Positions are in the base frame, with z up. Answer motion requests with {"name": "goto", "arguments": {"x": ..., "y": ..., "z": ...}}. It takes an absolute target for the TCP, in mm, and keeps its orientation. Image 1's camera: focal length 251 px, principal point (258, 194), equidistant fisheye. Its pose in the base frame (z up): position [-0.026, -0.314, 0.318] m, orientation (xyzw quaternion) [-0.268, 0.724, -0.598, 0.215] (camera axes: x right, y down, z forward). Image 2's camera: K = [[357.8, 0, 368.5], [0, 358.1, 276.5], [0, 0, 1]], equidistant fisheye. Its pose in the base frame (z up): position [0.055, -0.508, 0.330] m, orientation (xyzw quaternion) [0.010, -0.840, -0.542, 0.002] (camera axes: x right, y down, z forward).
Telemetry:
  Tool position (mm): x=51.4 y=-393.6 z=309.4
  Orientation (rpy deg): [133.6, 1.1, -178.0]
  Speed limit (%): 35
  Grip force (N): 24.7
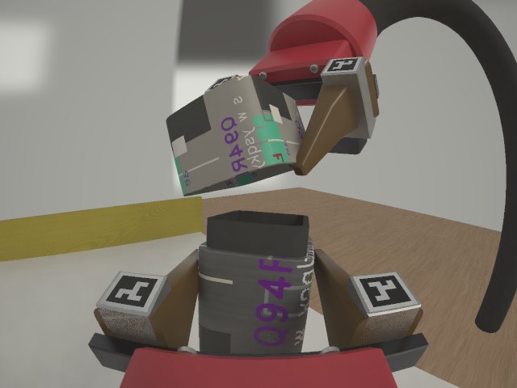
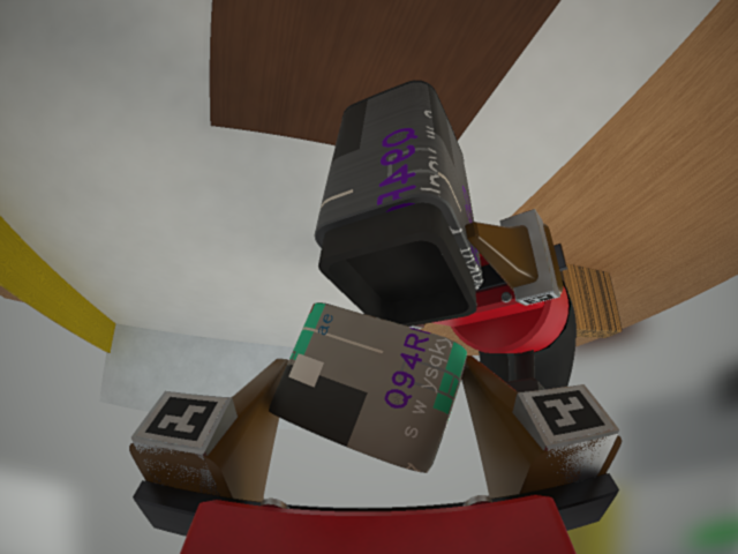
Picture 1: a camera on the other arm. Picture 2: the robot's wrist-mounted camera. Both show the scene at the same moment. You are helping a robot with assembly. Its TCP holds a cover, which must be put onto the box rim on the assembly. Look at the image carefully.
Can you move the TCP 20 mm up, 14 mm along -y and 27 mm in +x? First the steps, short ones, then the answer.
Now at x=51.4 y=-393.6 z=309.4
Move by x=27.0 y=-14.0 z=20.0
x: 51.4 + 27.0 = 78.4
y: -393.6 - 14.0 = -407.6
z: 309.4 + 20.0 = 329.4
Final answer: {"name": "goto", "arguments": {"x": 78.4, "y": -407.6, "z": 329.4}}
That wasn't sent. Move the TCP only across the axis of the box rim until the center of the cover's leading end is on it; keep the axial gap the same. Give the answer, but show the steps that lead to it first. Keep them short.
Now at x=51.4 y=-393.6 z=309.4
Move by x=-1.3 y=-6.9 z=-1.1
x: 51.4 - 1.3 = 50.1
y: -393.6 - 6.9 = -400.5
z: 309.4 - 1.1 = 308.3
Final answer: {"name": "goto", "arguments": {"x": 50.1, "y": -400.5, "z": 308.3}}
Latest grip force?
24.7 N
